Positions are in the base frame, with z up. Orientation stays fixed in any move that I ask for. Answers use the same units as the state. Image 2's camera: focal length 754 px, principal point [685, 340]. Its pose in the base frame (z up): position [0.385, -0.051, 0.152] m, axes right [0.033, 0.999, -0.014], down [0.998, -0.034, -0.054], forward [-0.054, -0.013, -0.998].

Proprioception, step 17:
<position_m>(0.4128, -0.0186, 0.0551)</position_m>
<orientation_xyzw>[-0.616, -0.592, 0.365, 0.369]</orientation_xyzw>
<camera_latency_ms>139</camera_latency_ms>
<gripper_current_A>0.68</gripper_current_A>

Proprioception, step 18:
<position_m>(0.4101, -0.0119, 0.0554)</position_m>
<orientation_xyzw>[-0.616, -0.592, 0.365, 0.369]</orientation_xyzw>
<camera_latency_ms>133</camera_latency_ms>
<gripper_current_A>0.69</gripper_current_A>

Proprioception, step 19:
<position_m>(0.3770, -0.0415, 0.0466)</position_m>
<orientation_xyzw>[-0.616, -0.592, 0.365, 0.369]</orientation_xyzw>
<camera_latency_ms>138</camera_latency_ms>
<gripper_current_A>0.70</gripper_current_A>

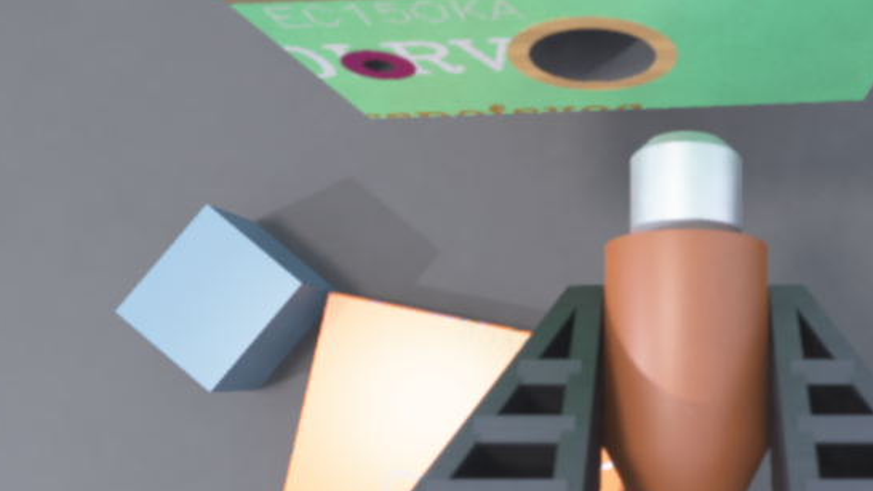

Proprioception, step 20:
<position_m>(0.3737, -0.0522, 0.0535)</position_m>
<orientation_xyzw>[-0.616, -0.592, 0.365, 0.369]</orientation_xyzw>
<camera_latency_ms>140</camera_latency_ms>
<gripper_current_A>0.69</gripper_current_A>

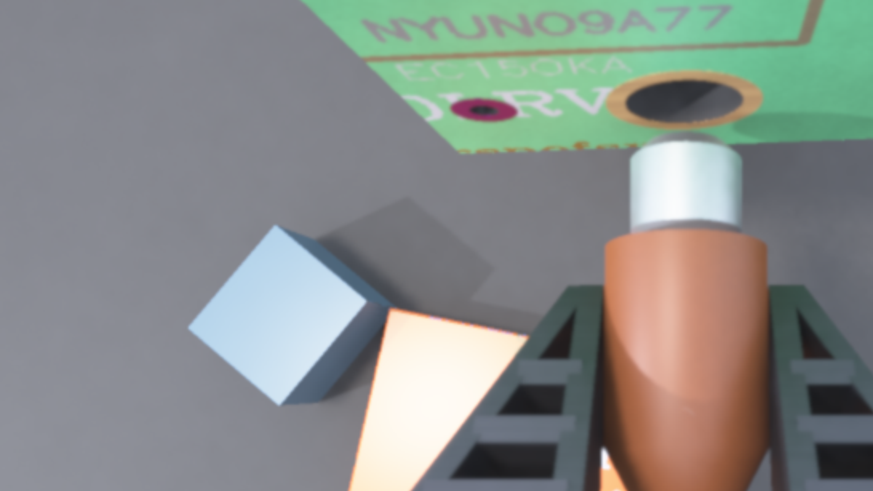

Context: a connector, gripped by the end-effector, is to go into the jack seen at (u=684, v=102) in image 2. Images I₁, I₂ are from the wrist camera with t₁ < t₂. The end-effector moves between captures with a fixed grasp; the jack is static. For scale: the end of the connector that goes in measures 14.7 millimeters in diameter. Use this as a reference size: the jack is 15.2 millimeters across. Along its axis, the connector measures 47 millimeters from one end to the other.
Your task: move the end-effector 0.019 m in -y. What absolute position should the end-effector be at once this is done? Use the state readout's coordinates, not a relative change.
(0.3737, -0.0712, 0.0535)
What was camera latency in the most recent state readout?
140 ms
